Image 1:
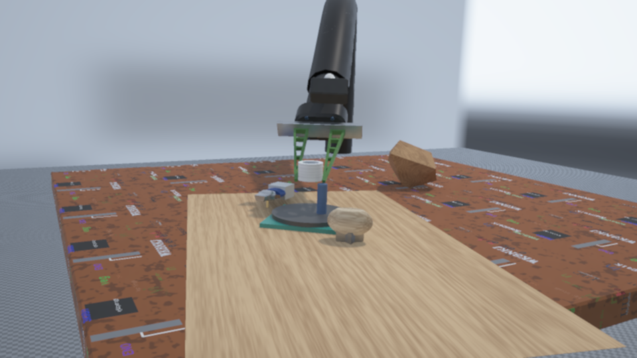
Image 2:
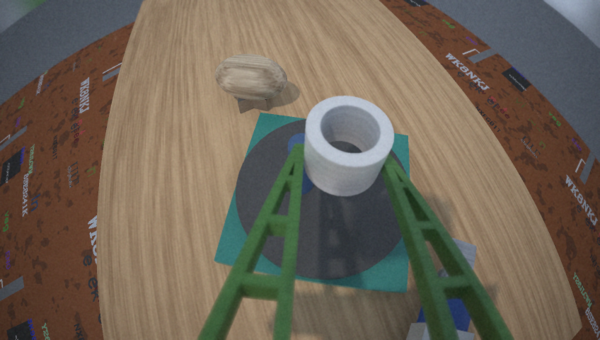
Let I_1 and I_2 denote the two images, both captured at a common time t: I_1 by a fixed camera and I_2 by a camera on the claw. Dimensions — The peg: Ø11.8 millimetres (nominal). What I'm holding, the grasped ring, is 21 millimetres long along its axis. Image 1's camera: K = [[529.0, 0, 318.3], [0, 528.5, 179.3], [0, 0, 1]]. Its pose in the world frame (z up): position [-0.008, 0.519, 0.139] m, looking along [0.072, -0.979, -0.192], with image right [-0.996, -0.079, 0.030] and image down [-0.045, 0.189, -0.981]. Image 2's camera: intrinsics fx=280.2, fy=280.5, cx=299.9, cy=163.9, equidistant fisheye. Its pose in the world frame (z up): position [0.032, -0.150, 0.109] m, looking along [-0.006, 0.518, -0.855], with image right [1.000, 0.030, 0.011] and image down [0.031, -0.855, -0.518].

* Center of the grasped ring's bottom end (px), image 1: x=310, y=179
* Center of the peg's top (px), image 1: x=322, y=184
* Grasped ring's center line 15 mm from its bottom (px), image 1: x=310, y=167
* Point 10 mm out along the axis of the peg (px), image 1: x=322, y=175
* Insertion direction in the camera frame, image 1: [-0.03, 0.98, 0.19]
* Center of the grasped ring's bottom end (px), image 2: x=341, y=161
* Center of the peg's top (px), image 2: x=302, y=144
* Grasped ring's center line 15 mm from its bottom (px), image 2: x=347, y=138
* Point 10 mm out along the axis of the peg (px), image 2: x=302, y=129
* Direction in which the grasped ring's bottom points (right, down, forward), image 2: [-0.02, 0.52, 0.86]
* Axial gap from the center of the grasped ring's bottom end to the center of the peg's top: 2.6 mm
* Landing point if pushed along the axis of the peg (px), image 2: x=340, y=165
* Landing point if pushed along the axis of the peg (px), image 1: x=310, y=181

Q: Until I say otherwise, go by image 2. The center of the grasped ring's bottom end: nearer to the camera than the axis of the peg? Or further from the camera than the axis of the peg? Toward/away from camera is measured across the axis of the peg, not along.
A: Nearer

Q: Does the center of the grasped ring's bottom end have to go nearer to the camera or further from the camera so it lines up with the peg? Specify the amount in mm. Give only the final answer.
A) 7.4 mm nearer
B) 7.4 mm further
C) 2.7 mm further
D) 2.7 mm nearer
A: B

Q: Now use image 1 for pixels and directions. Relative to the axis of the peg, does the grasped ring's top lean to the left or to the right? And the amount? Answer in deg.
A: 0.5° left

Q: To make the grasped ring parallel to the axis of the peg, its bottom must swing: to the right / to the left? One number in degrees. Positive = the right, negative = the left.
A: -0.5

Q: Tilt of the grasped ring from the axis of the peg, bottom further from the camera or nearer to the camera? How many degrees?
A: 0.0°
